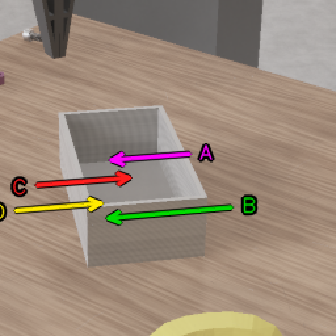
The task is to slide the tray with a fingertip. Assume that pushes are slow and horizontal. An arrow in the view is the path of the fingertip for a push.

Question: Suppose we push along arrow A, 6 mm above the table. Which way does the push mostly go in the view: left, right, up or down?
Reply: left

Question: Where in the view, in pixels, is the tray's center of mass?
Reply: (127, 187)

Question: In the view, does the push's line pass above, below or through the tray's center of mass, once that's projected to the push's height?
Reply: Above it

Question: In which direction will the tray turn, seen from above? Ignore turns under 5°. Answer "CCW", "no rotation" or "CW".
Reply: CCW
